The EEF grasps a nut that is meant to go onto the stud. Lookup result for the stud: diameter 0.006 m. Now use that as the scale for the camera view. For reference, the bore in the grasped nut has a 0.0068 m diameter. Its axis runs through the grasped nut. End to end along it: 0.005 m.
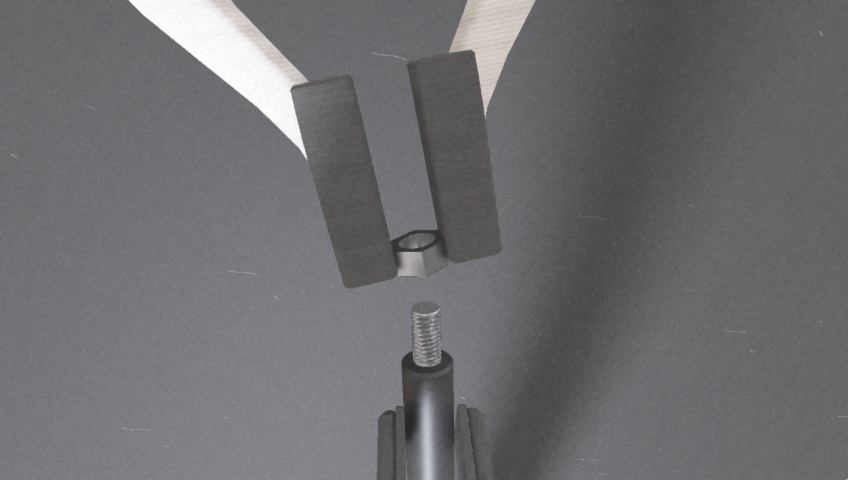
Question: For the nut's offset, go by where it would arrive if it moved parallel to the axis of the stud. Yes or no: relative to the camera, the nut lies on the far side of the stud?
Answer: No
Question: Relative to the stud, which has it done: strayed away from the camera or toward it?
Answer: toward
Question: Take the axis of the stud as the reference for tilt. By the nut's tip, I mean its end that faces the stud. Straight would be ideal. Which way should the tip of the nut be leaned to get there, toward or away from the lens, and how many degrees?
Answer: Toward the lens, 4°
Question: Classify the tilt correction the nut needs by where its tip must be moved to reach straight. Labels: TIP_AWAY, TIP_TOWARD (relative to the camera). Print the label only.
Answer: TIP_TOWARD
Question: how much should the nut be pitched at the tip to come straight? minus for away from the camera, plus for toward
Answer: +4°
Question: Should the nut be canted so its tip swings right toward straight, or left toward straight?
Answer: Left
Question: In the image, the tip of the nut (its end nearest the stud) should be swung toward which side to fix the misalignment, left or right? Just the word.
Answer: left
